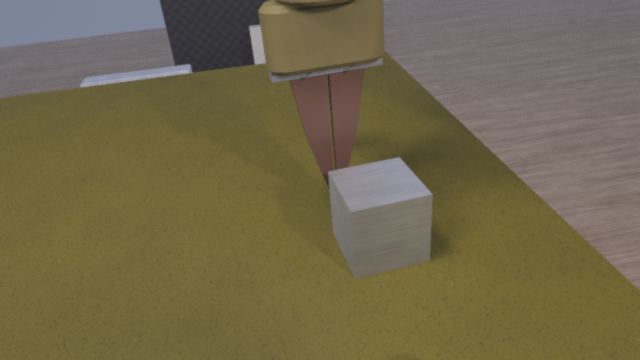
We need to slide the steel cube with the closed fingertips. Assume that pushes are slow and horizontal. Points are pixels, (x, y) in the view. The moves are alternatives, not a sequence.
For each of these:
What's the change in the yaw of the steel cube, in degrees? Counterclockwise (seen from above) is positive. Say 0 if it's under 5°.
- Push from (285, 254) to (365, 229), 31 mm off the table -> 19
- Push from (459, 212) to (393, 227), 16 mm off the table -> 0
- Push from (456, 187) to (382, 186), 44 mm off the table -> 29
